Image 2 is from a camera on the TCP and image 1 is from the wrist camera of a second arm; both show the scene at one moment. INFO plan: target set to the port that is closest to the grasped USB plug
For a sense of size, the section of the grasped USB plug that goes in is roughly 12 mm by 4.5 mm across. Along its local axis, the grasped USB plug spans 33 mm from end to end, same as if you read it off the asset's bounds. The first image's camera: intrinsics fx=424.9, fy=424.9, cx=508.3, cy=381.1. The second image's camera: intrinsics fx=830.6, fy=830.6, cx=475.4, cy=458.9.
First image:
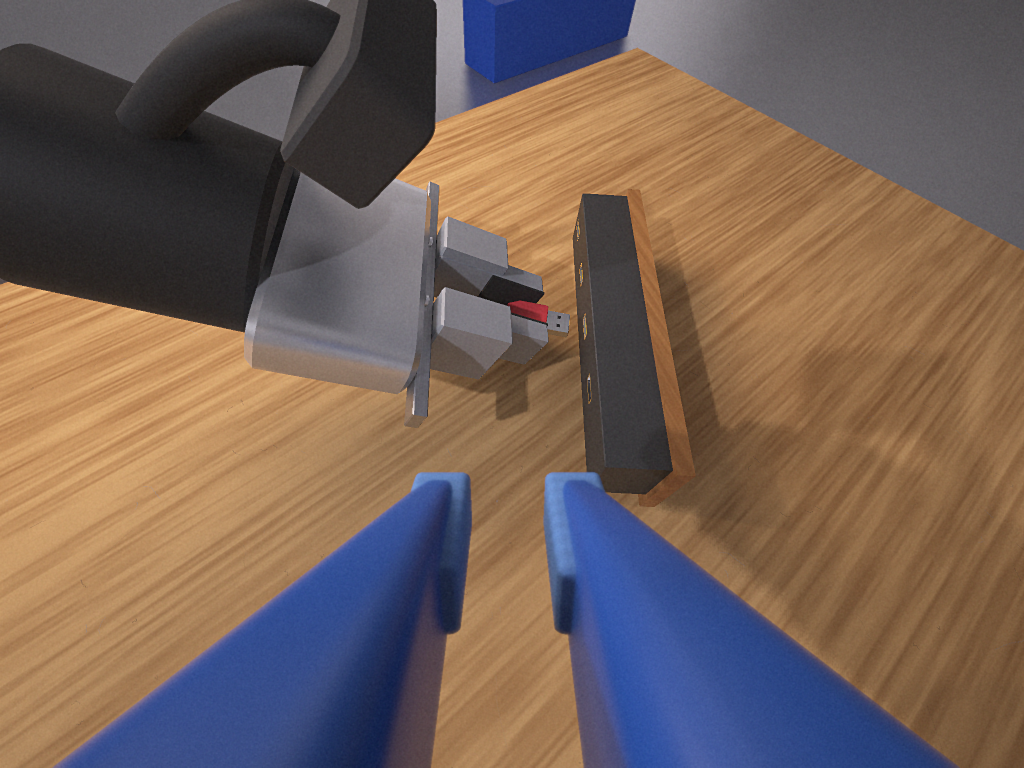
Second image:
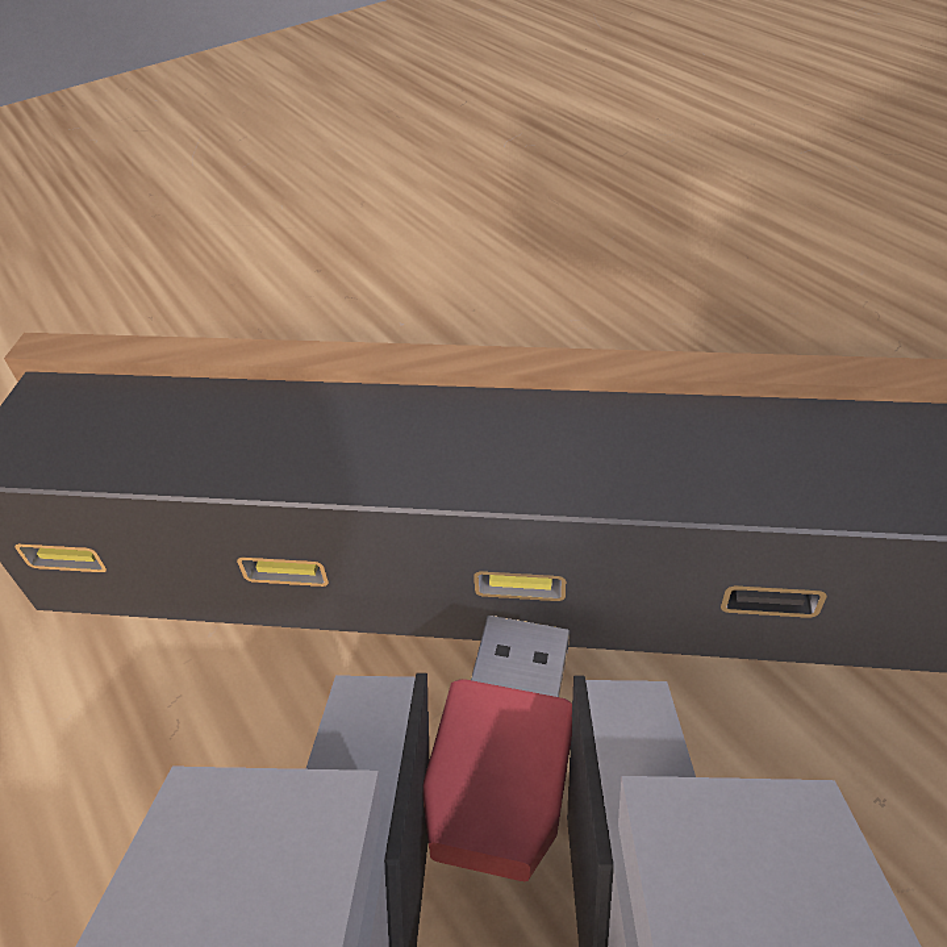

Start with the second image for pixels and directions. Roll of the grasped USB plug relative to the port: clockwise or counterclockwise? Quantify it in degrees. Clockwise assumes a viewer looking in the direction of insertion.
2° clockwise

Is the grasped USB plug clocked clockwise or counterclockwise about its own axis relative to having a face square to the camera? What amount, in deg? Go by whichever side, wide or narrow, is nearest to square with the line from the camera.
5° counterclockwise

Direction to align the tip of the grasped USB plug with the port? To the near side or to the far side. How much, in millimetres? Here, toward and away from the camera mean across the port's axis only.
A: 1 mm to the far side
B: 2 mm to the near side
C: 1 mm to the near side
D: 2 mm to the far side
D

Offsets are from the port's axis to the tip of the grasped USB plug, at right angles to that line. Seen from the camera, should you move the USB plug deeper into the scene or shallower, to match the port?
Deeper

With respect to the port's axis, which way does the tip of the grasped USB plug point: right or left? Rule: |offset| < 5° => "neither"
Right

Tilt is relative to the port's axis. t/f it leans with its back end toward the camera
true

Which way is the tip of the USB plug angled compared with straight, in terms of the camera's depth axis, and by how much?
Away from the camera, 3°

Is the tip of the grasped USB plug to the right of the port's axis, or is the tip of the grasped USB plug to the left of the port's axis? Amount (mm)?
2 mm right

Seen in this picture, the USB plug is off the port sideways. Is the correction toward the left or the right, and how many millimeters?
Toward the left, 2 mm
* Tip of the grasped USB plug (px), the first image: (568, 325)
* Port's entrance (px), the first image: (584, 326)
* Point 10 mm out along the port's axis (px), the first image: (566, 325)
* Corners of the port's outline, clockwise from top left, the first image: (585, 314), (586, 333), (584, 339), (583, 320)
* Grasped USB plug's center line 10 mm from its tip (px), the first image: (549, 322)
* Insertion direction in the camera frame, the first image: [1.00, 0.05, 0.02]
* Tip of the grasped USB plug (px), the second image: (528, 630)
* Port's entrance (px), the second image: (519, 586)
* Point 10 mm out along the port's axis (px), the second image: (514, 642)
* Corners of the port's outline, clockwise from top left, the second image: (478, 573), (561, 578), (560, 598), (479, 593)
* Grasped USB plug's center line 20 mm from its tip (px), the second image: (501, 758)
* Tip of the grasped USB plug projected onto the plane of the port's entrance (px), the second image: (532, 578)
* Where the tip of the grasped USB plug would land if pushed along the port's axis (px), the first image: (585, 326)

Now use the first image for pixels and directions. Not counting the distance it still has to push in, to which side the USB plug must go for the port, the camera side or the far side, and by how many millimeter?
To the far side, 3 mm.

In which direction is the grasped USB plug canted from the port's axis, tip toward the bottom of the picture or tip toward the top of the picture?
Down

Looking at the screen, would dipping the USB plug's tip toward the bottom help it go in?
No
